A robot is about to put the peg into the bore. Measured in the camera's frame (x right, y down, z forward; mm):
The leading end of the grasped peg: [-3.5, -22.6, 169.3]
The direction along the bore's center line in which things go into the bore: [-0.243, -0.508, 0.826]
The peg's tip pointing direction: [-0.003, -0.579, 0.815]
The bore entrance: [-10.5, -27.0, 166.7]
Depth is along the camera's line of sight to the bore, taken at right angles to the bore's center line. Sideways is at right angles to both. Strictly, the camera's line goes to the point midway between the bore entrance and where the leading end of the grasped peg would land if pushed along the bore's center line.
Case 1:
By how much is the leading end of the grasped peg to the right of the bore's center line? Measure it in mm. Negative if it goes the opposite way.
4.0
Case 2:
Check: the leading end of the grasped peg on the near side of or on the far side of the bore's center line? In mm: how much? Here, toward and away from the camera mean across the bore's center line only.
far side, 7.5 mm
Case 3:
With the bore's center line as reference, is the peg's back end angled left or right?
left
